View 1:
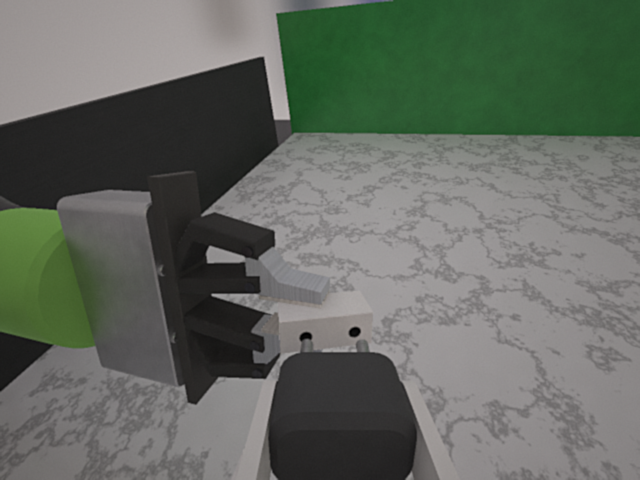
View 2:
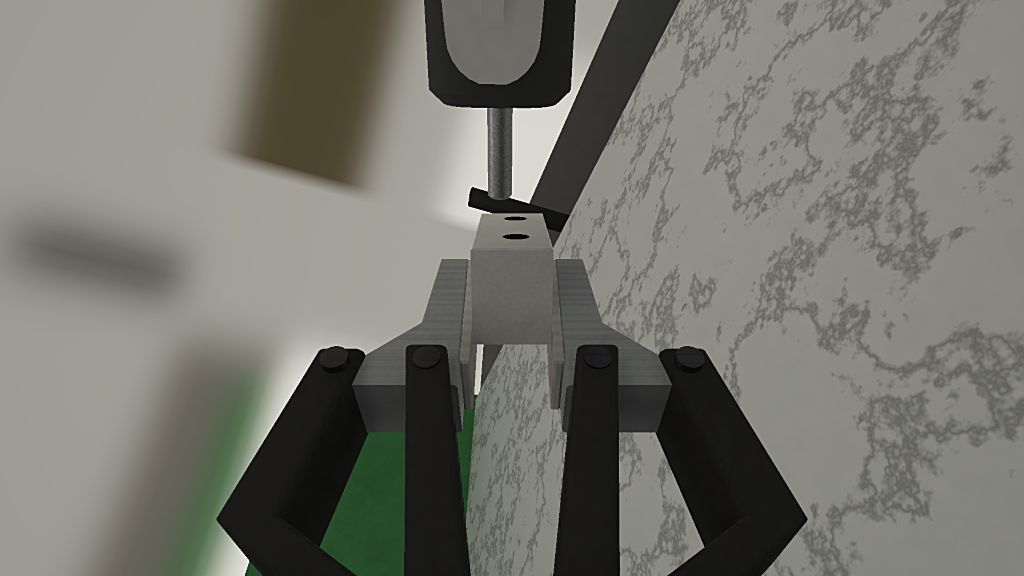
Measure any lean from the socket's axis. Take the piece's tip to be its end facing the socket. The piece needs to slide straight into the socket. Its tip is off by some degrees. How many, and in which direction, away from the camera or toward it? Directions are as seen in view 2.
10 degrees, away from the camera.
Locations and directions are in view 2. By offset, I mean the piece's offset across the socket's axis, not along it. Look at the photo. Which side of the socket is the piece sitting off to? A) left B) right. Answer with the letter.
A
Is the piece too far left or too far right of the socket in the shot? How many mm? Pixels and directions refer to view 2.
Left, 3.0 mm
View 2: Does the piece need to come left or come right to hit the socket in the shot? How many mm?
Right, 3.0 mm
